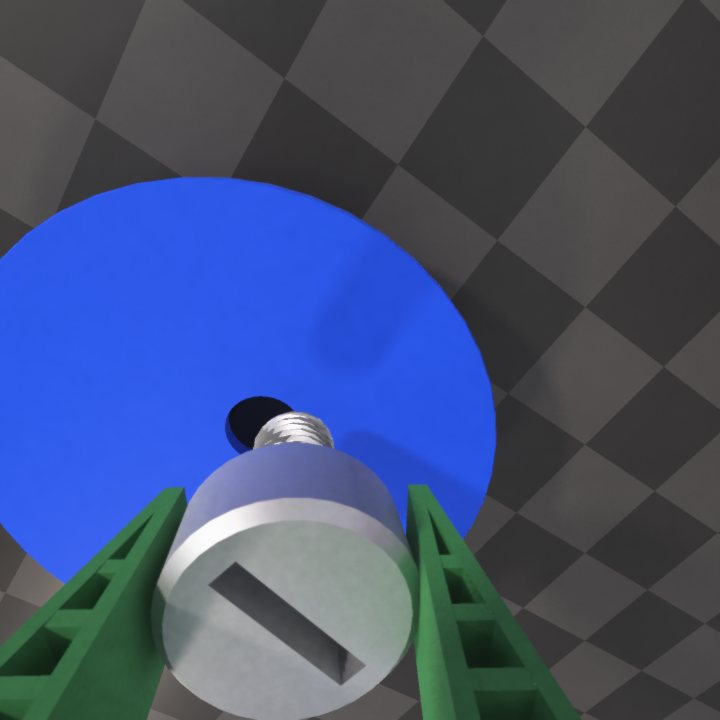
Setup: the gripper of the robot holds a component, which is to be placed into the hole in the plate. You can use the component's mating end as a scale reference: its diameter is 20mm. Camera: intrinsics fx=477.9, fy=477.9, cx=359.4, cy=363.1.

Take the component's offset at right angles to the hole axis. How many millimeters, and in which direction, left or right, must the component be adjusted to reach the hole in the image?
8.9 mm, left
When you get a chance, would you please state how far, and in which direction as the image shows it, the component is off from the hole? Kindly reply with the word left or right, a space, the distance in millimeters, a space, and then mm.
right 8.9 mm
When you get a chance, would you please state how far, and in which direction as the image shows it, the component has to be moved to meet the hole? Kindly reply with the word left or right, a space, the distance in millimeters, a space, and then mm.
left 8.9 mm
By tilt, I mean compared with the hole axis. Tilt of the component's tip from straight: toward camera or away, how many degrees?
Away, 8°
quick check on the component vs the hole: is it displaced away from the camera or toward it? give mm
toward the camera, 5.8 mm
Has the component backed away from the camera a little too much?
No
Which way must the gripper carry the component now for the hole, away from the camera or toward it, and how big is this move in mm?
Away from the camera, 5.8 mm.
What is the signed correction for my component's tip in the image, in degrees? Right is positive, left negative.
4°
